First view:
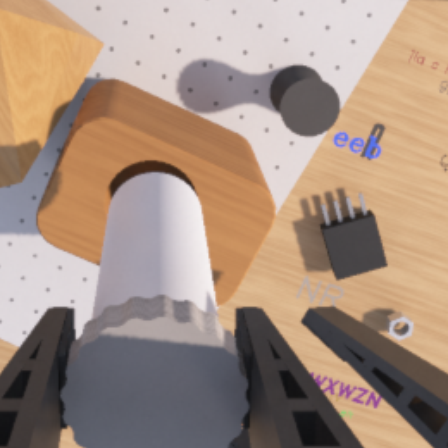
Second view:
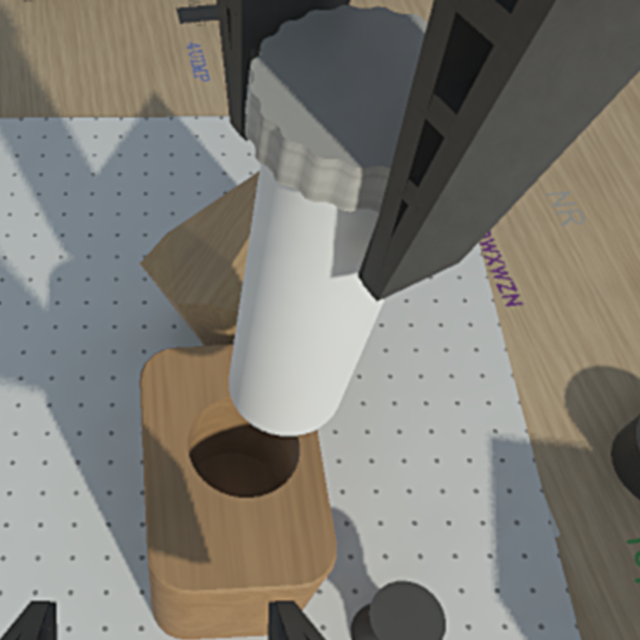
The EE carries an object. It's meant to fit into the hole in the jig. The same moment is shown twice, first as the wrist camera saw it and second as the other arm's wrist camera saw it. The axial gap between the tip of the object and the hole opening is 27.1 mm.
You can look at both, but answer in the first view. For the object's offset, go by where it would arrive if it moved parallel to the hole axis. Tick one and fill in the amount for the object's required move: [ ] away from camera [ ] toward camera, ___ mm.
Away from camera, 7.5 mm

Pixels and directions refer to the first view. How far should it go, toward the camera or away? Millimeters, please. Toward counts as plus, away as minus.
-7.5 mm

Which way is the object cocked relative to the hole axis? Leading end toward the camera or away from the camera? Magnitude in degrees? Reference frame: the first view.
0°

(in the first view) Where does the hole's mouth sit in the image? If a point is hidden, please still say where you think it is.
(151, 204)

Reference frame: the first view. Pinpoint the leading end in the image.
(155, 215)

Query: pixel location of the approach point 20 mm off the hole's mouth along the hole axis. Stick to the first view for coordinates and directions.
(150, 230)

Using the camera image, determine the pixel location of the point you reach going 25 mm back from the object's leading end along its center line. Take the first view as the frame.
(155, 253)

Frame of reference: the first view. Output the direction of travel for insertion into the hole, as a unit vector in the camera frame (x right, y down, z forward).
[0.00, -0.26, 0.96]

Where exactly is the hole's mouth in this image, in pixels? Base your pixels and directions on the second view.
(243, 445)

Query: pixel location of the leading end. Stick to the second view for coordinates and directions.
(284, 387)

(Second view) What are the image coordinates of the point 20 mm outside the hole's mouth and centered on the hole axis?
(251, 410)

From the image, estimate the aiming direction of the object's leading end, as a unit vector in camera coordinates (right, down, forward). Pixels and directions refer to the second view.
[0.00, 0.46, 0.89]

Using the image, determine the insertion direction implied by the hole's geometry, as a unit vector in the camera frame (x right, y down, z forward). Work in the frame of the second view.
[0.00, 0.46, 0.89]

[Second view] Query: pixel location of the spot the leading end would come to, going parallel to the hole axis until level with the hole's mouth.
(270, 437)

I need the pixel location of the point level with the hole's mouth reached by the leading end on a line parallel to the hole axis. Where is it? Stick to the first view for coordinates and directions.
(155, 182)

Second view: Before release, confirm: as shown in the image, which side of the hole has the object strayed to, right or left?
Right

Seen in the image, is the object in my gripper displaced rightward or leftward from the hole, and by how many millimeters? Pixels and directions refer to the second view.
Rightward, 6.3 mm

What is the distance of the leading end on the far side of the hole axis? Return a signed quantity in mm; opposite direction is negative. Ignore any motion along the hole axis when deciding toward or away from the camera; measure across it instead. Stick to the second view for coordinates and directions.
+4.4

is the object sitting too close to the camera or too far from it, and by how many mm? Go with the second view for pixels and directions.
too far from the camera, 4.4 mm
